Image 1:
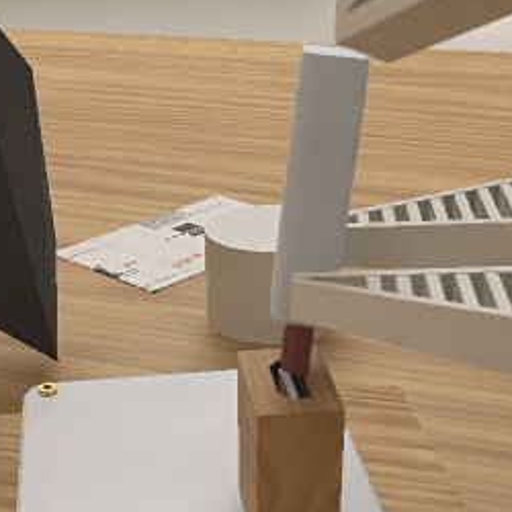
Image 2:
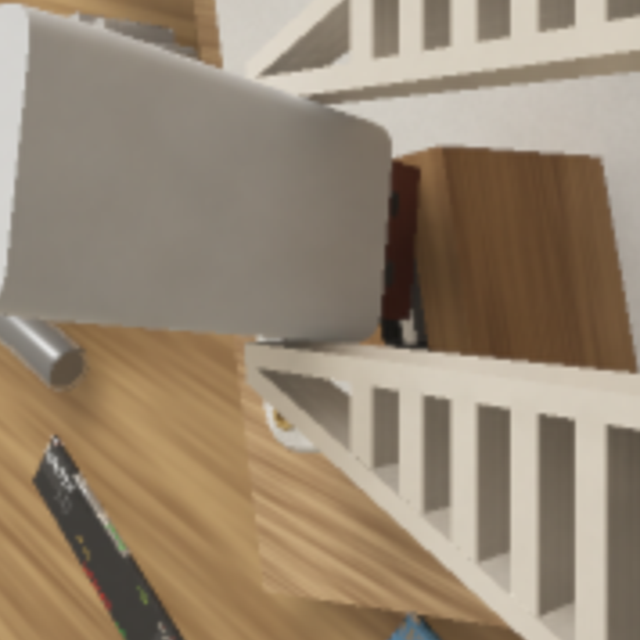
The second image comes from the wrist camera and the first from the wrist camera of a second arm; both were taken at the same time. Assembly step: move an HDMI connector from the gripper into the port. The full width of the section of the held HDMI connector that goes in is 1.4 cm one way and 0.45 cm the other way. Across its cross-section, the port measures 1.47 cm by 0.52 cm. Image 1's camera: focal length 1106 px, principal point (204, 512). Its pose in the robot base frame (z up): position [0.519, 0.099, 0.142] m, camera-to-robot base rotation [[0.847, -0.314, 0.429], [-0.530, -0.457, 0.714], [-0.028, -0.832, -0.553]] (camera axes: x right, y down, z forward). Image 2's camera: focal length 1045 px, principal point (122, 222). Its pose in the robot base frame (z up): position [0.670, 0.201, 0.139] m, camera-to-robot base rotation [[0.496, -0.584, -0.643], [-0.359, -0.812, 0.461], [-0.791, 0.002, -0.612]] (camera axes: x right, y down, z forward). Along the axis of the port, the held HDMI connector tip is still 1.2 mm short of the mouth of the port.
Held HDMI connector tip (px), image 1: (293, 361)
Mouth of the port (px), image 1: (288, 378)
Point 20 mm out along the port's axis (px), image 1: (290, 263)
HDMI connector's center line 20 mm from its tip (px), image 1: (309, 243)
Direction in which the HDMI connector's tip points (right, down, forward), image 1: [-0.09, 0.89, 0.45]
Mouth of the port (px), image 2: (396, 284)
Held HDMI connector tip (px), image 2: (395, 243)
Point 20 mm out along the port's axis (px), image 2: (243, 293)
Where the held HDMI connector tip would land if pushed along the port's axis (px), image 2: (403, 243)
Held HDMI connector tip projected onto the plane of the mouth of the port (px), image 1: (293, 368)
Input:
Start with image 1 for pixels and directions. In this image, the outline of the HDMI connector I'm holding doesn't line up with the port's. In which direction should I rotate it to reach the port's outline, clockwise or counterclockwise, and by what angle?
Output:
Counterclockwise, 10°.
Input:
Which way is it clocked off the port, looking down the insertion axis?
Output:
Clockwise
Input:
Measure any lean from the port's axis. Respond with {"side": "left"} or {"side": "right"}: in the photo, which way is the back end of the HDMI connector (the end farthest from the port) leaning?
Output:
{"side": "right"}
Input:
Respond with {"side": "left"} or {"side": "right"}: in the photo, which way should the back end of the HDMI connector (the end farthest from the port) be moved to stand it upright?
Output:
{"side": "left"}
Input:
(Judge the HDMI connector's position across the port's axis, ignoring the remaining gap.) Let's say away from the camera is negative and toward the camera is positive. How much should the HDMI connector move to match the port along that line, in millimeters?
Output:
+4 mm
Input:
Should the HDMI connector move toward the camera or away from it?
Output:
toward
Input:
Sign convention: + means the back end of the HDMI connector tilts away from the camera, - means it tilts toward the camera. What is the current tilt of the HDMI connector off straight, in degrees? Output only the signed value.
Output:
+7
